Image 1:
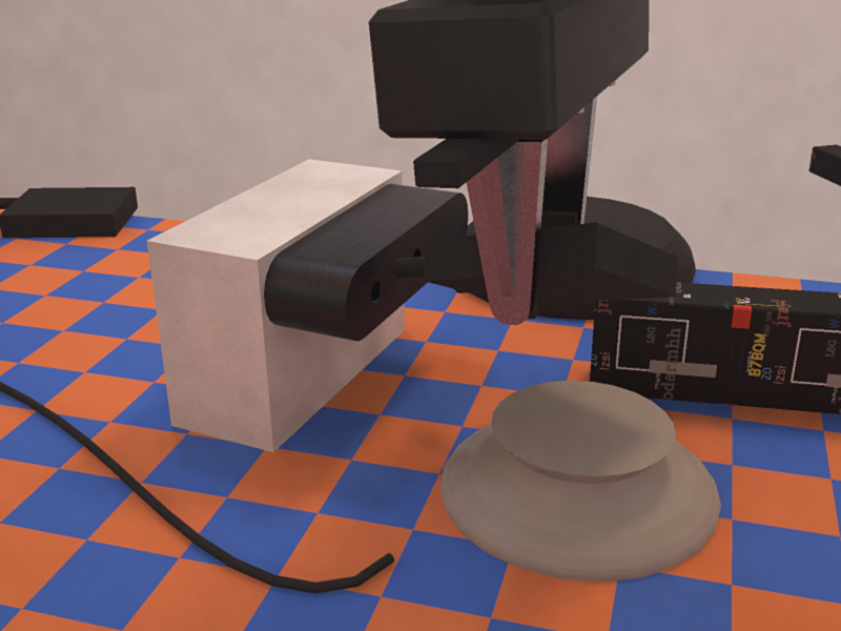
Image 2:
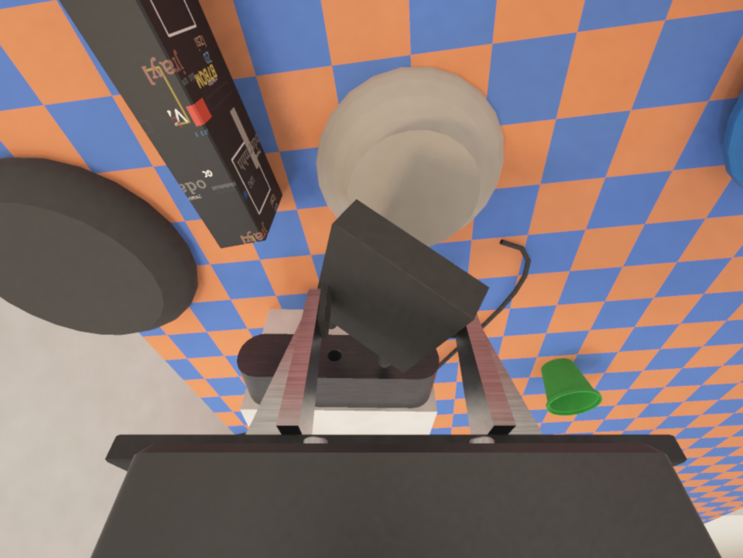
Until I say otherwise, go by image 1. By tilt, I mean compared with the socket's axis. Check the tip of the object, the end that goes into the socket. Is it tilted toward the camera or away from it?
Away from it

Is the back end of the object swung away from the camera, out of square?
No

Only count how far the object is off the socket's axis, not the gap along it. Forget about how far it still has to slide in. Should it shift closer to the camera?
Yes

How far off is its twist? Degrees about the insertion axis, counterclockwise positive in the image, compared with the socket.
-30

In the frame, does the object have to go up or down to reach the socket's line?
It has to go down in the frame.

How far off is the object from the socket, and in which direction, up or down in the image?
0.8 mm up

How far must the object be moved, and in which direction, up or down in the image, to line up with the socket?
0.8 mm down

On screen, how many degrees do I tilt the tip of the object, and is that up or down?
10°, up

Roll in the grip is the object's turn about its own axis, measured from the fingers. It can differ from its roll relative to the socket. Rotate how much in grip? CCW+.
+32°
